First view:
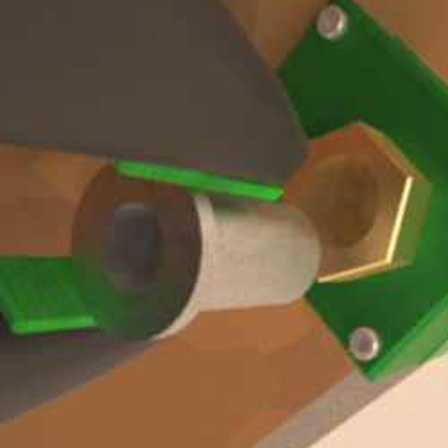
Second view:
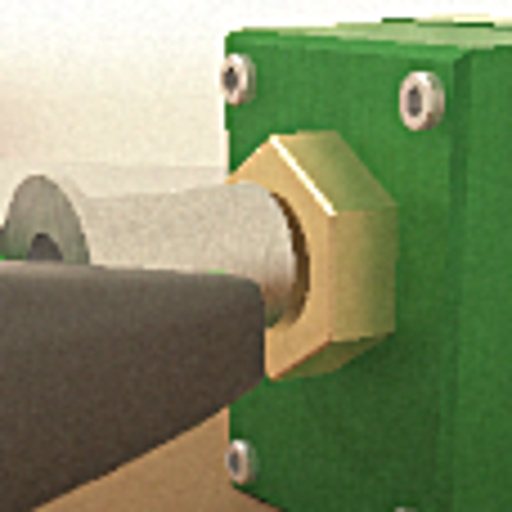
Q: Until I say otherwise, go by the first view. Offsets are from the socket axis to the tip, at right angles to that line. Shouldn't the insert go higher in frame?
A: Yes
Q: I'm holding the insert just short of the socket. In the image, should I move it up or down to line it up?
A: up
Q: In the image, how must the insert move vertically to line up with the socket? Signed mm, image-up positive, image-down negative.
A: +9 mm
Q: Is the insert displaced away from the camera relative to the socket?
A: Yes
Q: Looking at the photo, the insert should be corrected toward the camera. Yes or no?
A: Yes
